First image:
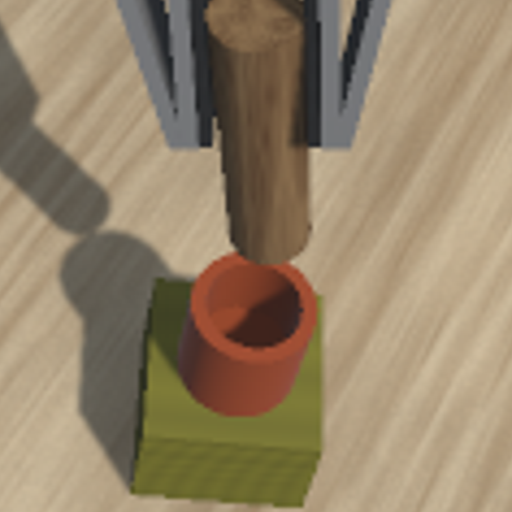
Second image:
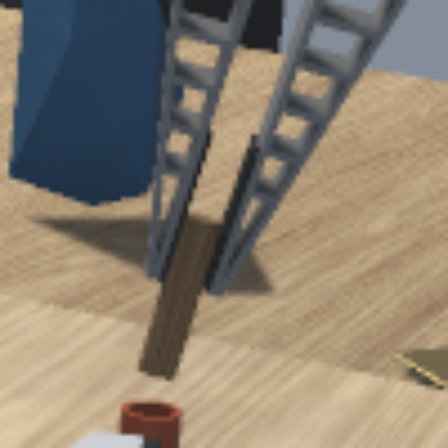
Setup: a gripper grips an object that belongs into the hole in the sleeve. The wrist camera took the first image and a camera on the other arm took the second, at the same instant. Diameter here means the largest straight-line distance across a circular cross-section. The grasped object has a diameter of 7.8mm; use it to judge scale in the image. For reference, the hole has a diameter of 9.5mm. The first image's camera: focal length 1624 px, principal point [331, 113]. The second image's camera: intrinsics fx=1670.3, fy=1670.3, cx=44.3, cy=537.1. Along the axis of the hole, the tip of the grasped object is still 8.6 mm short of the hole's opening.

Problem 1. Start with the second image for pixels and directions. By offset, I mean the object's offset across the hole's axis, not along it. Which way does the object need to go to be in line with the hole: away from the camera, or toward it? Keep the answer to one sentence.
It needs to go away from the camera.
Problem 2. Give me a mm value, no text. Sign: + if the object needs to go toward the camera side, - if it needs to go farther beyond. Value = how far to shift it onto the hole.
-3.2
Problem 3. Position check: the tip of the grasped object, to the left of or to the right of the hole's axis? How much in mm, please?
0.3 mm right
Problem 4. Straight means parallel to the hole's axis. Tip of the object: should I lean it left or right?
Right.
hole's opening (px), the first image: [254, 305]
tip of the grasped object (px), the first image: [270, 230]
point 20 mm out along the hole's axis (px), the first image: [290, 191]
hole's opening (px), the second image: [151, 409]
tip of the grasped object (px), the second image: [156, 372]
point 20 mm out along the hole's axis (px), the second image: [160, 312]
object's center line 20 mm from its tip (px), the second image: [185, 275]
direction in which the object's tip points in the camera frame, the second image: [-0.26, 0.90, 0.36]
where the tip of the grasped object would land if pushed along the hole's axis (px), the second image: [152, 414]
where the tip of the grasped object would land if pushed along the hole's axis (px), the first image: [255, 277]
